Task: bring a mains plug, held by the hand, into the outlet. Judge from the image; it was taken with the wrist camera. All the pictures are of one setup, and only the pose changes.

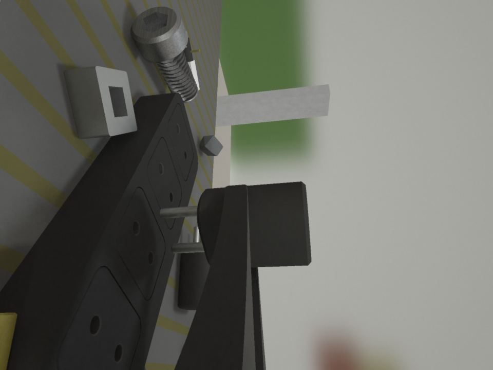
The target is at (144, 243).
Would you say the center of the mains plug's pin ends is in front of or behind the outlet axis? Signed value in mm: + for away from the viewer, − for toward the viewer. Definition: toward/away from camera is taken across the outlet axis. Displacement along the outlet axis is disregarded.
4
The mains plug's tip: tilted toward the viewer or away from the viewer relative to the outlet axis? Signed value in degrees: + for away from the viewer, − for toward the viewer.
3
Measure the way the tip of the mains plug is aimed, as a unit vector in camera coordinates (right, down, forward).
[-0.98, 0.08, 0.17]

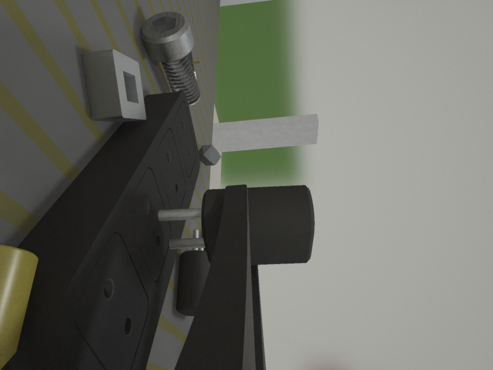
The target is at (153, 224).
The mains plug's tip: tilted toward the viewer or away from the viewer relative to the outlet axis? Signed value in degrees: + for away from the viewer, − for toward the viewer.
-3
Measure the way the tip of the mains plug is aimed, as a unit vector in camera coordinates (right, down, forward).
[-1.00, 0.05, 0.03]

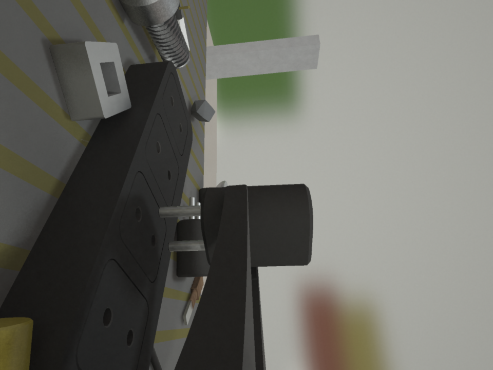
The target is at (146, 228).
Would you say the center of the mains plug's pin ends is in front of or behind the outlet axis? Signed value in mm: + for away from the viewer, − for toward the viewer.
2
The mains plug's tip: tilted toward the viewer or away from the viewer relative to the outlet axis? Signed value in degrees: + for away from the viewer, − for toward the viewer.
-2
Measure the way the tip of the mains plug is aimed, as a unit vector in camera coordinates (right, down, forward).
[-1.00, 0.04, 0.06]

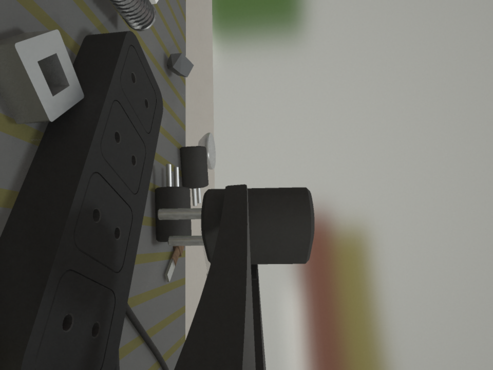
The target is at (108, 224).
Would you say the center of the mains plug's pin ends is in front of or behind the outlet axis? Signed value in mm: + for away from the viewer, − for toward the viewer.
-2
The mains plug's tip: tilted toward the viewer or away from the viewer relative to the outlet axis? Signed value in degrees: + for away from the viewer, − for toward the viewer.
-4
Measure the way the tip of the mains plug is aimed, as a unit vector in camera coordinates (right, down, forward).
[-1.00, 0.02, 0.04]

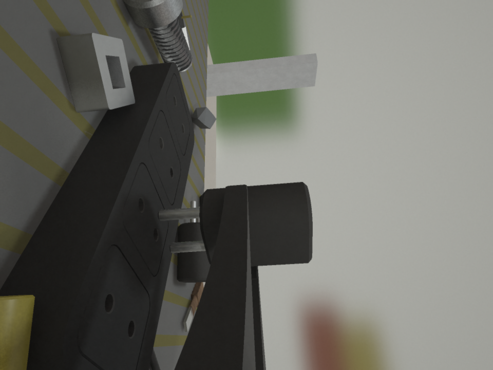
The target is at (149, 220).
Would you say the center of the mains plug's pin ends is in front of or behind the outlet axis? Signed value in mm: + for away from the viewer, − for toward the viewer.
4
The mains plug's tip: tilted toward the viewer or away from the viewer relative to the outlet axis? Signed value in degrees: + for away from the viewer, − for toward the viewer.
0
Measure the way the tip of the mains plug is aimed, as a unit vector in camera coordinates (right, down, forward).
[-0.99, 0.08, 0.08]

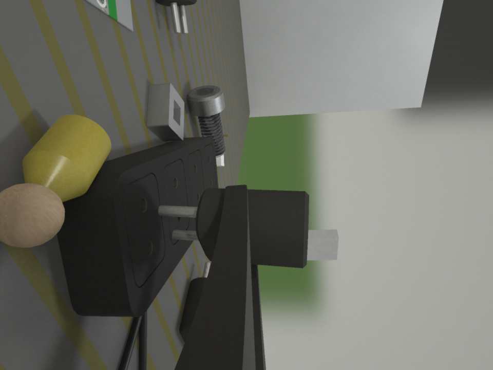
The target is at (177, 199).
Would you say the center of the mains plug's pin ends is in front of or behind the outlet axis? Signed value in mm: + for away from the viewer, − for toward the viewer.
-32
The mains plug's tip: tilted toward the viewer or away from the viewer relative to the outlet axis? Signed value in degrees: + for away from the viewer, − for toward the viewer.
3
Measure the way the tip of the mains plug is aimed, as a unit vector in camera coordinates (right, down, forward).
[-0.98, -0.03, 0.18]

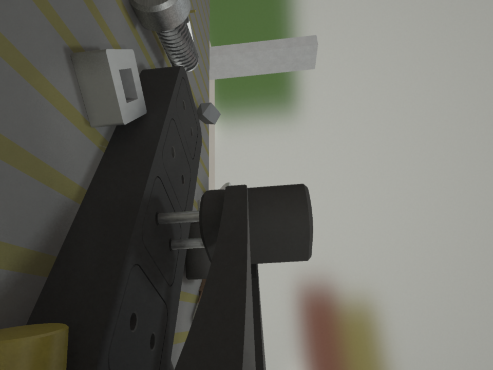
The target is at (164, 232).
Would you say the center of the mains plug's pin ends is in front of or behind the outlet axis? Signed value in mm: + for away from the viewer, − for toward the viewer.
0
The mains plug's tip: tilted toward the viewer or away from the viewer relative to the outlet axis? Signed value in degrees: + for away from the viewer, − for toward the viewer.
0
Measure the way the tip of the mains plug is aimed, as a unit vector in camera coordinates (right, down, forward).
[-0.99, 0.08, 0.08]

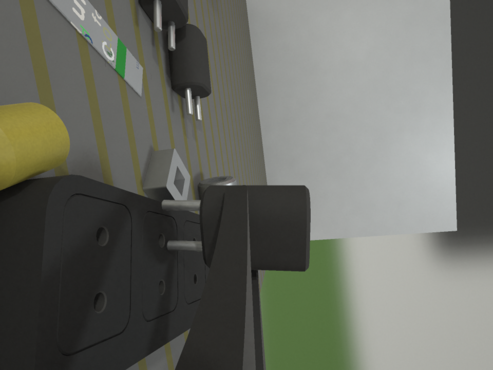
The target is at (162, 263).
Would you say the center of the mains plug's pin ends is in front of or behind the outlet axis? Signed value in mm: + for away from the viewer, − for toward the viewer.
1
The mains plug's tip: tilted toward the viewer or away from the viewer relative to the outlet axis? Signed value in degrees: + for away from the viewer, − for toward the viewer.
-4
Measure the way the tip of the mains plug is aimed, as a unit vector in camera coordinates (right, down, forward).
[-0.99, 0.00, 0.12]
